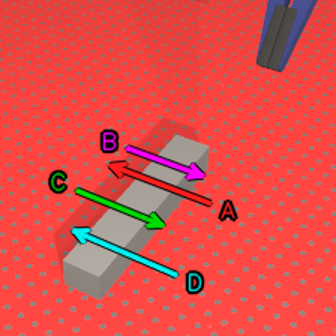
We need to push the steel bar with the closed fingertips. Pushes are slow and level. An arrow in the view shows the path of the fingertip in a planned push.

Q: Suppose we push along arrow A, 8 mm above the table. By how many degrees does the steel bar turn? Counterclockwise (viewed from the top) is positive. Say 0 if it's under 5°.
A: 45
